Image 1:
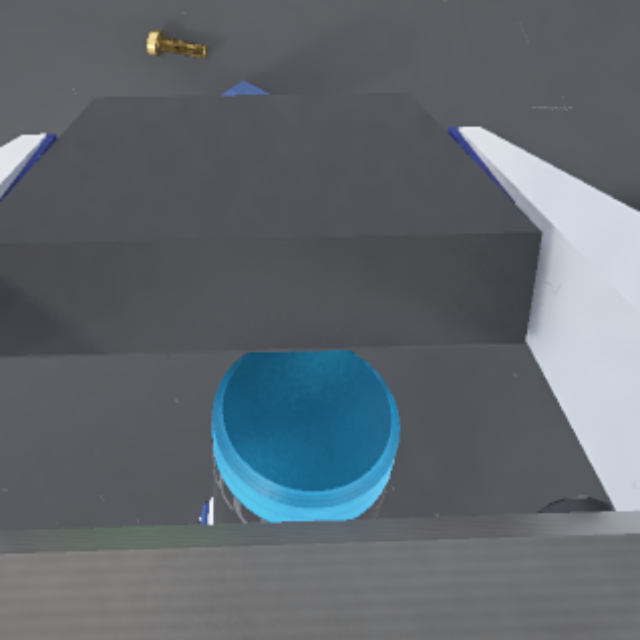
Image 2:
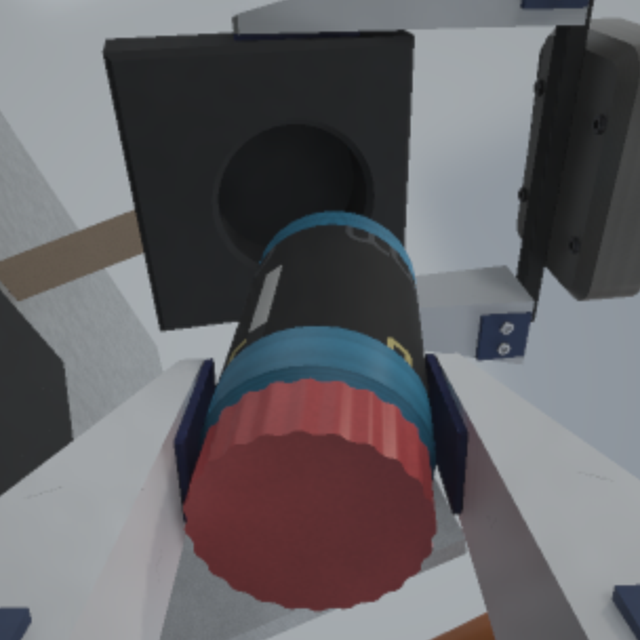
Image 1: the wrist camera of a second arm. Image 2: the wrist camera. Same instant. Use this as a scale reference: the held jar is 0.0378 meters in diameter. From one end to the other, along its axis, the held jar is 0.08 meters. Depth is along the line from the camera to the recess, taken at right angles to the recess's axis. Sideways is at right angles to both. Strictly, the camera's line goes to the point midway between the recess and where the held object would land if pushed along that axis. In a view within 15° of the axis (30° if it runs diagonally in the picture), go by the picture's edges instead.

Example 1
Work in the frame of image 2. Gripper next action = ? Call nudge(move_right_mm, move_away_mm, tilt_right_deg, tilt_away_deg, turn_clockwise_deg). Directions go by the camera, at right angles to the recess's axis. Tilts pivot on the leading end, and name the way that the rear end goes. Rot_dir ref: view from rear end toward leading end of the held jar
nudge(-0.6, -8.4, 13, 8, 0)
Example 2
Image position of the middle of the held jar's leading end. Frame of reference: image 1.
(306, 406)
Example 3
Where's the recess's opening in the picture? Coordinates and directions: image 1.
(266, 248)
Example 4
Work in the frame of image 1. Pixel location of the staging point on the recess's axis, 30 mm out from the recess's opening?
(268, 380)
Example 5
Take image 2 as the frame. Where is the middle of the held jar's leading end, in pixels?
(336, 284)
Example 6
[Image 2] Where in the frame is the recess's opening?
(295, 204)
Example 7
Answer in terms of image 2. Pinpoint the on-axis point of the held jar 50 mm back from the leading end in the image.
(323, 407)
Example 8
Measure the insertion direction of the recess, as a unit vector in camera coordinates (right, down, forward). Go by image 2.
[-0.23, -0.58, 0.78]
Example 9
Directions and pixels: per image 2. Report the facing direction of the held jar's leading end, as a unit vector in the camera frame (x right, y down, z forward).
[0.04, -0.56, 0.83]
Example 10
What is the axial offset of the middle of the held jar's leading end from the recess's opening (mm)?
33.8 mm
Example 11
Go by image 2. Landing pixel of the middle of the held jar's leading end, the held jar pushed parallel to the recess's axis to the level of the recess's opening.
(309, 229)
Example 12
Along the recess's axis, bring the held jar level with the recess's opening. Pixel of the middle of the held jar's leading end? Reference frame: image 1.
(309, 257)
